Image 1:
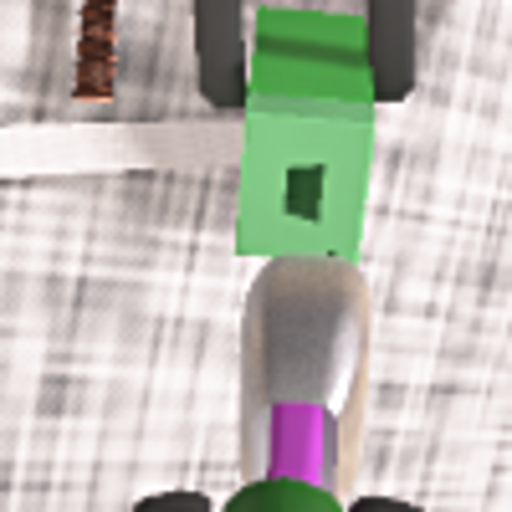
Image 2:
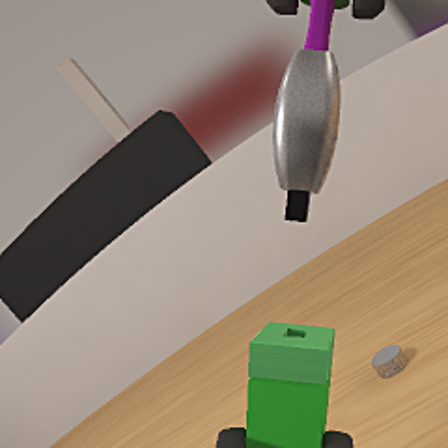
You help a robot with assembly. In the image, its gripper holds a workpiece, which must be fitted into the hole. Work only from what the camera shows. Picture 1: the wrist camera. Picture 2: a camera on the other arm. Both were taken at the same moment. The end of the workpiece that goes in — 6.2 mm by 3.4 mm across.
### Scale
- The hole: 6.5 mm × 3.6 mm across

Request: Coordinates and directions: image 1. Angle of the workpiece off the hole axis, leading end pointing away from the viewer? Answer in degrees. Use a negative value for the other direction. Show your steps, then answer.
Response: If it were straight, the workpiece would be seen about 27° from end-on
It's seen about 27° from end-on
Its rear end leans 27 - 27 = 0°
Answer: 0
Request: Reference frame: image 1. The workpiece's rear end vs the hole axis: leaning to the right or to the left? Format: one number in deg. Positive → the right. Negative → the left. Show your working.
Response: Leading end at (315, 280)
30 mm back along its center line: (293, 472)
If it were straight, that would be at (316, 474)
The difference has a component of 22.8 px to the left
At about 14.3 px/mm, that's 22.8 / 14.3 = 1.6 mm
Its rear end leans asin(1.6 / 30) = 3° that way, so its leading end points to the right
Answer: -3
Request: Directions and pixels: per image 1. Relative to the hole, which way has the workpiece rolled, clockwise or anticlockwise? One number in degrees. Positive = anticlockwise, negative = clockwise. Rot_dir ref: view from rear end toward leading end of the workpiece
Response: 4
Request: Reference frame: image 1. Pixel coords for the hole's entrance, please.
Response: (303, 192)
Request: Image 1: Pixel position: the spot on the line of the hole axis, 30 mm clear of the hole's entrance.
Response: (301, 338)
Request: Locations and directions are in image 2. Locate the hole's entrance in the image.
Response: (295, 333)
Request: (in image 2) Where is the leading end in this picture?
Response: (296, 221)
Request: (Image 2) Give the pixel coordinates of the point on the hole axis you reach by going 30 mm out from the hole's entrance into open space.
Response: (307, 158)
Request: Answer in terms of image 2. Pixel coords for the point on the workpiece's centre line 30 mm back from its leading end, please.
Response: (317, 50)
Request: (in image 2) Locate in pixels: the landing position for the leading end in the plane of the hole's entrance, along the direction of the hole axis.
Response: (289, 332)
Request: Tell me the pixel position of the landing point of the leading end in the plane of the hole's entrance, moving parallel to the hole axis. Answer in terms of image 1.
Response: (315, 193)
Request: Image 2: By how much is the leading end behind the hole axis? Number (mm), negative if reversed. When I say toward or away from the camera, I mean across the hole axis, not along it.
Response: 0.1
